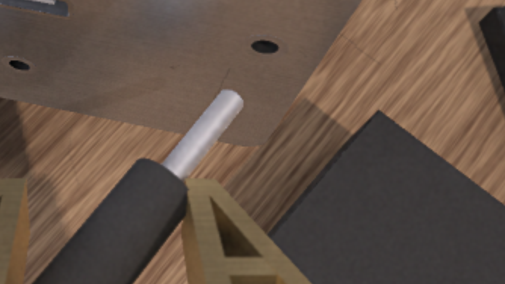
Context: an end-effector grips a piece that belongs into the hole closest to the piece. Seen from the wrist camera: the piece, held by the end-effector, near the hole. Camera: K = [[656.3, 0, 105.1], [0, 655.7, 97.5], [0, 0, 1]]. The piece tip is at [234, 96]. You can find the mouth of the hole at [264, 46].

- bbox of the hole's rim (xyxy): [251, 39, 278, 53]
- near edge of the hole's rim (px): [266, 40]
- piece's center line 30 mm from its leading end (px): [111, 249]
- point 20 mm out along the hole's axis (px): [248, 165]

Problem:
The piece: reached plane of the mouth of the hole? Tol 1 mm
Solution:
no
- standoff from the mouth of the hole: 10.2 mm
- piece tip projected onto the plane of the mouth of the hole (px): [243, 38]

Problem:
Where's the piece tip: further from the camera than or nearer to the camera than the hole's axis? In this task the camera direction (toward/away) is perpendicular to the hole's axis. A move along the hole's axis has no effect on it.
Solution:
nearer

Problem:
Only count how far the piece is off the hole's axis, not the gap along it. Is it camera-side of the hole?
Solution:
Yes.

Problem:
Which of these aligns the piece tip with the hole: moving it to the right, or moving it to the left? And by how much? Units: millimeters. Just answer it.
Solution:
right, 3.5 mm

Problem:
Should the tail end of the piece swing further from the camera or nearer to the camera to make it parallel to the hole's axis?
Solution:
further

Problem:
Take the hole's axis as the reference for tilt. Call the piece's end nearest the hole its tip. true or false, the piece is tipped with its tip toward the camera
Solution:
false
